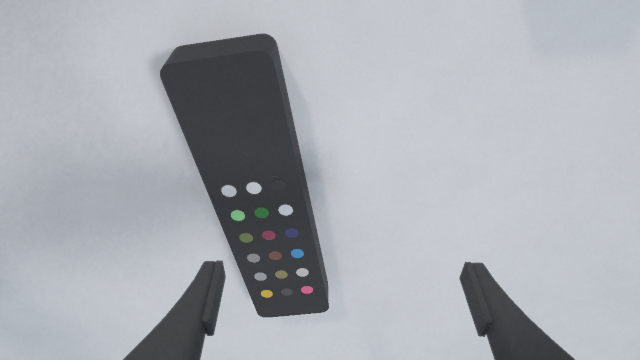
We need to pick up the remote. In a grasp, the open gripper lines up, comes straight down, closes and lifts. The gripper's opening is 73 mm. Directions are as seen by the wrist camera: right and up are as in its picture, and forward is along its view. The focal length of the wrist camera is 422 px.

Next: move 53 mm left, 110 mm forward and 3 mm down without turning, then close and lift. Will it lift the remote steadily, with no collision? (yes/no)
no

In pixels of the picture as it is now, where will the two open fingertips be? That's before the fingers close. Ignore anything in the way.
[175, 233] and [303, 234]

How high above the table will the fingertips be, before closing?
1 mm
